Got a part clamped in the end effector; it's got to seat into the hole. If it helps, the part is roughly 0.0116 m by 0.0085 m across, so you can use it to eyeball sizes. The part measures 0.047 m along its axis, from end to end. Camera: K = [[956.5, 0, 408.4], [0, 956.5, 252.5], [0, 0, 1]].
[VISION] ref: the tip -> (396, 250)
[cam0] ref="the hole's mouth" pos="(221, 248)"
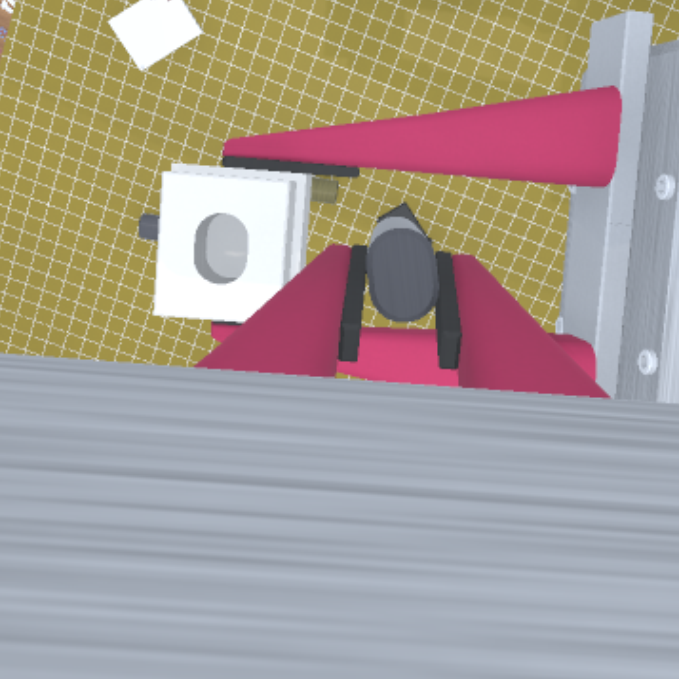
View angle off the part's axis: 4°
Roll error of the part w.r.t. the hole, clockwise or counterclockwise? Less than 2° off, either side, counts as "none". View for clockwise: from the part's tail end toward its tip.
Counterclockwise
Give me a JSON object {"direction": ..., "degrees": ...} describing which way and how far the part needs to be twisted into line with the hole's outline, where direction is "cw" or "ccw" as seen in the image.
{"direction": "cw", "degrees": 11}
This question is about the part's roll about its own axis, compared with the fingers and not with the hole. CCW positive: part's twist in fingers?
+11°
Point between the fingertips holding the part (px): (400, 263)
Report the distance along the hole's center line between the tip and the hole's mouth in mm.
Hard to tell from nearly end-on: roughly 0 to 6 mm. A look from the side would settle it.
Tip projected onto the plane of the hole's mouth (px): (396, 249)
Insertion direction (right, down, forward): [-0.02, -0.07, 1.00]
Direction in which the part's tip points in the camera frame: [-0.03, -0.07, 1.00]
